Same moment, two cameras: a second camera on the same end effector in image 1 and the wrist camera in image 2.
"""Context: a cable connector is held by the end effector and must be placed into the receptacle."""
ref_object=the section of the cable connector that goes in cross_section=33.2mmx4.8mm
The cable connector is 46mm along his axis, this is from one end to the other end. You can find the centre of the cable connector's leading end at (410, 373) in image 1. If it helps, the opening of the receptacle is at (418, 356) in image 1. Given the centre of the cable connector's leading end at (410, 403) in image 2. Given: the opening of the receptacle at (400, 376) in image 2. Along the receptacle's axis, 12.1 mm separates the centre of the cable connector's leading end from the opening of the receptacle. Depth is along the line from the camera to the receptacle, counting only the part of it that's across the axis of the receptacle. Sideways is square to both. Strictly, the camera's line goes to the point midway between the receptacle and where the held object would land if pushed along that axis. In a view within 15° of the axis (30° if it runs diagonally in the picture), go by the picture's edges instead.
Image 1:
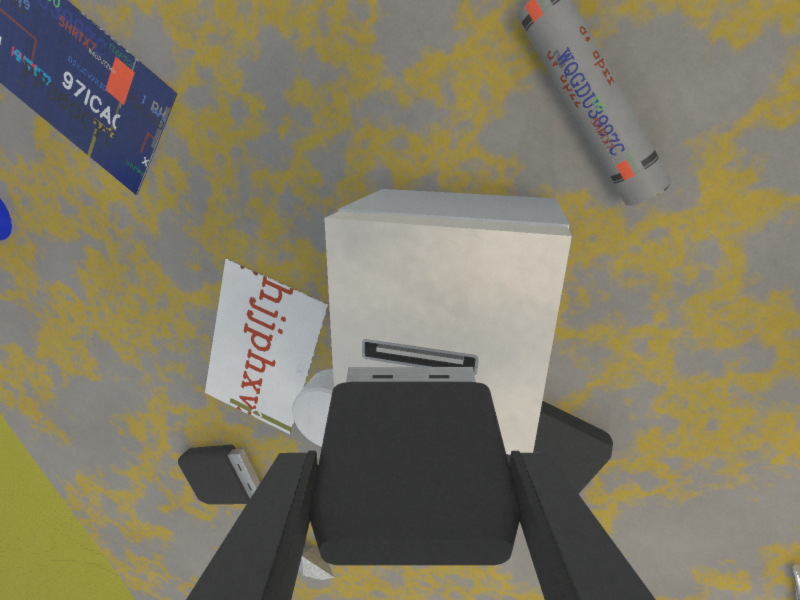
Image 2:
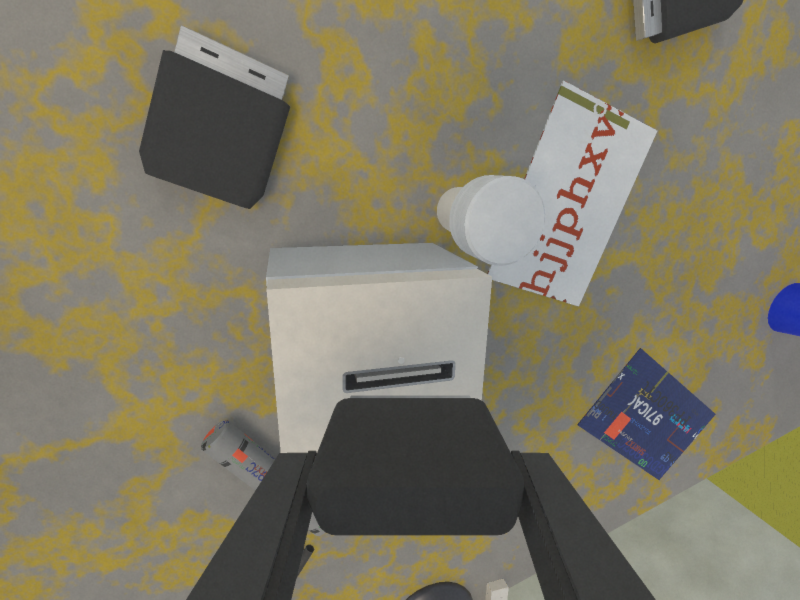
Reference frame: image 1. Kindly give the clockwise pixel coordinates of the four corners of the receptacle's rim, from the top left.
(364, 341), (475, 357), (474, 373), (364, 356)
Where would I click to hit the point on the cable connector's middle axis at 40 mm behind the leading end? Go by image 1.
(414, 518)
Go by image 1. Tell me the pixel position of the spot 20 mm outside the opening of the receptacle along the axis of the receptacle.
(400, 395)
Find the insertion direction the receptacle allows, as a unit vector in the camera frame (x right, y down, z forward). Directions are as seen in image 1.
[0.26, -0.37, 0.89]
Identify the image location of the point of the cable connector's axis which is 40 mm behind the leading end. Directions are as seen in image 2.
(415, 489)
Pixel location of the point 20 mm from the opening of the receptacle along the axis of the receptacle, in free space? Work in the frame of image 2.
(420, 412)
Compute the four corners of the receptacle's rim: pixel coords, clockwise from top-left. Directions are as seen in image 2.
(345, 374), (452, 362), (452, 377), (345, 390)
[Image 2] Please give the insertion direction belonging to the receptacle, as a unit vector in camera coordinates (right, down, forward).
[-0.26, -0.30, 0.92]
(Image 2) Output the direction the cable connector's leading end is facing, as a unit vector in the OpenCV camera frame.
[0.00, -0.15, 0.99]
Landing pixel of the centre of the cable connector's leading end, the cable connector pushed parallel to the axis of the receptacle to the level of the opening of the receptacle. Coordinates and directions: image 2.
(398, 382)
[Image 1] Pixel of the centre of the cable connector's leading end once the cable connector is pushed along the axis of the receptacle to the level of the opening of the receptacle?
(420, 351)
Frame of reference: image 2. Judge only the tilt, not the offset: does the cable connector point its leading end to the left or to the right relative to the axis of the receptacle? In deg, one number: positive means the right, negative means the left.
9.2
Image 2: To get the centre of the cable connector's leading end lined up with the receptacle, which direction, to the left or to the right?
Right
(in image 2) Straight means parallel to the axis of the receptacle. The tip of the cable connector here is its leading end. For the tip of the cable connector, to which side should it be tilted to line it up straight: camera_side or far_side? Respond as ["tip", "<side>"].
["tip", "camera_side"]
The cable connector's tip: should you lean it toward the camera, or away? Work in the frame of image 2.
toward
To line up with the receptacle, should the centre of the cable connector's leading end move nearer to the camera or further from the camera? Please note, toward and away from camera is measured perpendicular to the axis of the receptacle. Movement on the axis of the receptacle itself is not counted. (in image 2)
Nearer
